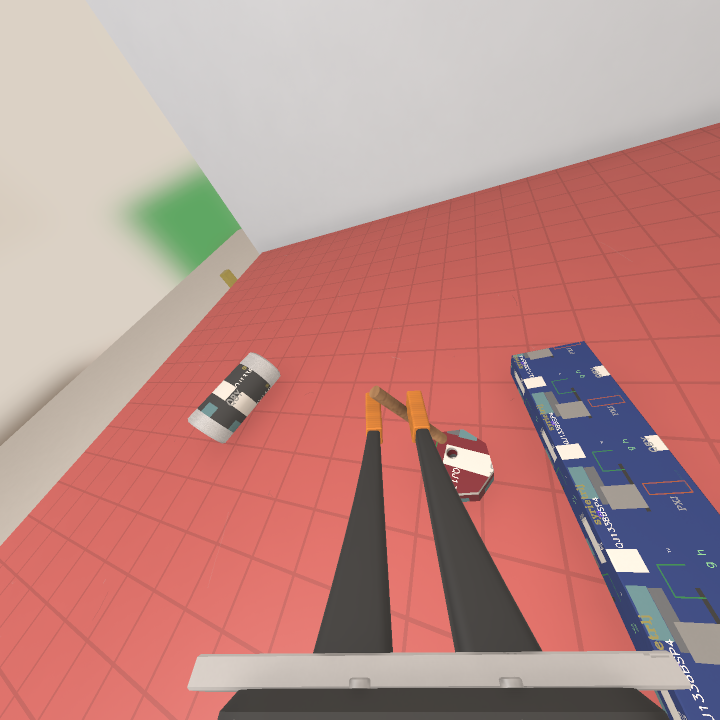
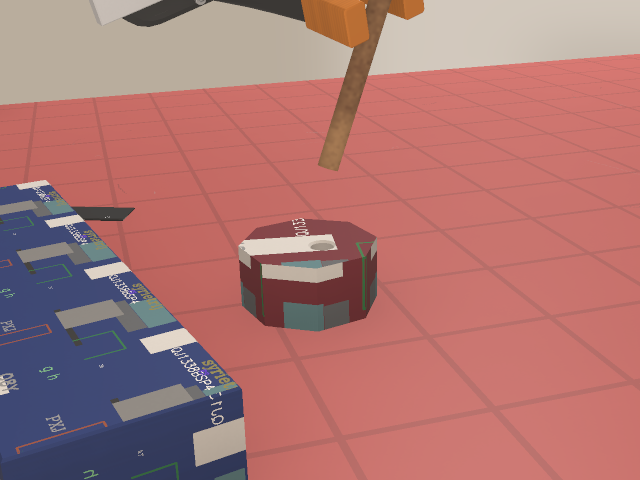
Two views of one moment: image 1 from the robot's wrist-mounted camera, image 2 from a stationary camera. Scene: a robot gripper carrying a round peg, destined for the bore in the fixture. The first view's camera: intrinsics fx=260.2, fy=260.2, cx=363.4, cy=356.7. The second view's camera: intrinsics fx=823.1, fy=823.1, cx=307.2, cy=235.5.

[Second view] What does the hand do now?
Swing the round peg's rear end 19° left and 11° closer to the camera, pivoting on its tip. Shift the round peg 2.5 mm left and 2.4 mm closer to the camera. Then slide it straight in.
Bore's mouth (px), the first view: (451, 452)
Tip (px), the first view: (442, 438)
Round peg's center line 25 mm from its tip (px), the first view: (421, 424)
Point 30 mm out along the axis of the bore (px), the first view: (446, 434)
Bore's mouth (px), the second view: (322, 245)
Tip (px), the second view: (327, 167)
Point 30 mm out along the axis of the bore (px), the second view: (319, 159)
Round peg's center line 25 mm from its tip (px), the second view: (350, 94)
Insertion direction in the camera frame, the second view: [0.03, 0.93, 0.36]
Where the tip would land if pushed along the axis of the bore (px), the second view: (329, 242)
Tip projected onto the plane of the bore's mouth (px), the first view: (447, 453)

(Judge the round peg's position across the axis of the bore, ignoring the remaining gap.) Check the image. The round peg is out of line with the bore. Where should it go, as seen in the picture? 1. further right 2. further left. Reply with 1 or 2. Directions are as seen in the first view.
1

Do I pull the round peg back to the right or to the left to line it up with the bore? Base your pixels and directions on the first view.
right
